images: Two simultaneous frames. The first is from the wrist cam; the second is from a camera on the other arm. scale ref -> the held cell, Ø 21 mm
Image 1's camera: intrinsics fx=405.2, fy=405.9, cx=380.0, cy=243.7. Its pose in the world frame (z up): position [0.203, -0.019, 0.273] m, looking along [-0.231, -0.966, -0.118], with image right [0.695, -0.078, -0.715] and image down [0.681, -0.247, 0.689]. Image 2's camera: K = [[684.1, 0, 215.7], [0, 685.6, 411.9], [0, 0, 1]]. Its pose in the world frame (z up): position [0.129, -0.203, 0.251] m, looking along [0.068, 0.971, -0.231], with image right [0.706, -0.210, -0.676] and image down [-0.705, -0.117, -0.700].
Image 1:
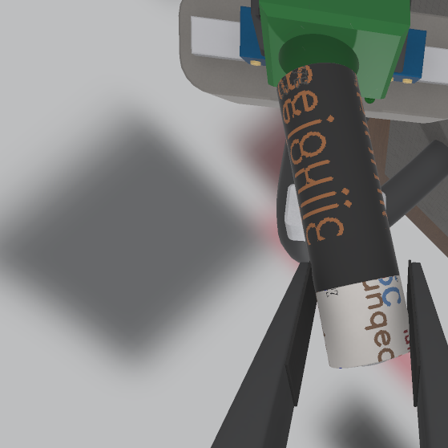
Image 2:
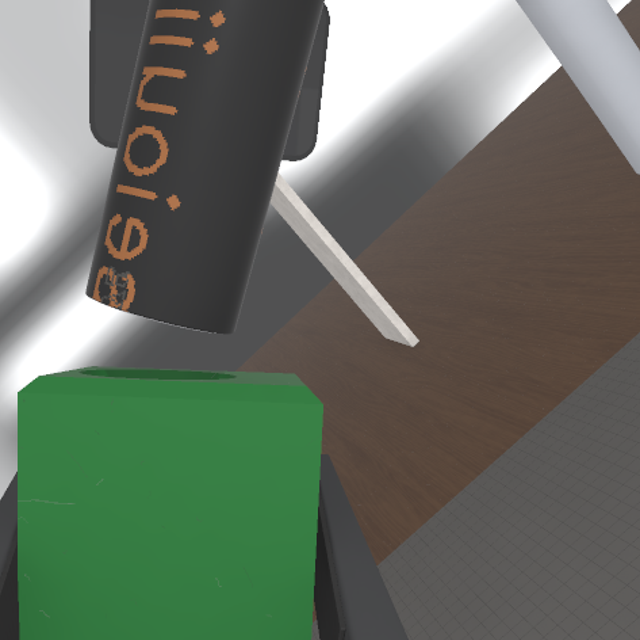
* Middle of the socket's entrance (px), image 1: (319, 63)
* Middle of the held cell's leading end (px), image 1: (317, 85)
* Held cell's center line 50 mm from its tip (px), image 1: (356, 275)
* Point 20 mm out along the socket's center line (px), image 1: (316, 130)
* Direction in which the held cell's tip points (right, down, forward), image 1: [-0.21, -0.97, 0.11]
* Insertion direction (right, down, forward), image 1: [0.00, -0.97, 0.25]
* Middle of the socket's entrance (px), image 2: (158, 374)
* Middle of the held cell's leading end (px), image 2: (160, 314)
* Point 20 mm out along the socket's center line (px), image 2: (162, 223)
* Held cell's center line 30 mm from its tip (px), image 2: (216, 86)
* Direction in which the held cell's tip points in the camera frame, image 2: [-0.26, 0.94, 0.21]
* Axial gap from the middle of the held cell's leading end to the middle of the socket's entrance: 8.1 mm
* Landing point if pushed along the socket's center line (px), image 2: (159, 373)
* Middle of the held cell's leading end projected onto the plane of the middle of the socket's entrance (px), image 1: (318, 58)
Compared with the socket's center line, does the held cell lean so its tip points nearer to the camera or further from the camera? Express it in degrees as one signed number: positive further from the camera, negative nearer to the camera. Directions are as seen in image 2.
7
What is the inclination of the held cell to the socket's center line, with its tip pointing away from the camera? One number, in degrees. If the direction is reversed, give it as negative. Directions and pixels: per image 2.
7
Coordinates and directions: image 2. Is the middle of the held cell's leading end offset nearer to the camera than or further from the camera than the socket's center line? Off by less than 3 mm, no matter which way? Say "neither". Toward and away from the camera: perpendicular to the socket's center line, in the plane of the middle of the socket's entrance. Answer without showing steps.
neither
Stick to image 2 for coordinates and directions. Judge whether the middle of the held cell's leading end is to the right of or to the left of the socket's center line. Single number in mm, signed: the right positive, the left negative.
0.0
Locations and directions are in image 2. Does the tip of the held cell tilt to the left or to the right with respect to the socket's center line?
Left
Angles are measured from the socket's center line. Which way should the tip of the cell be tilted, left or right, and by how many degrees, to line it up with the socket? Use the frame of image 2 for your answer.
Right, 12 degrees
